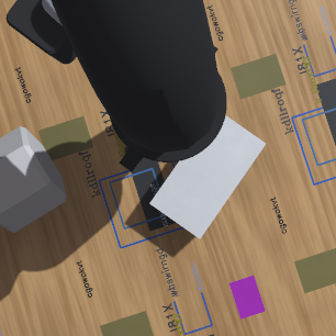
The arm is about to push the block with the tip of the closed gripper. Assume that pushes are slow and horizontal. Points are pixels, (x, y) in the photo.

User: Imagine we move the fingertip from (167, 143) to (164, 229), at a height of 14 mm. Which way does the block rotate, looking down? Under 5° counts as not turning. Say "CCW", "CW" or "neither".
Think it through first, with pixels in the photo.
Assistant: In the photo, it goes mostly down.
The center of mass is at (207, 172).
The push's line passes left of the center of mass.
Pushing down, left of the center of mass, turns it counterclockwise.
Answer: CCW
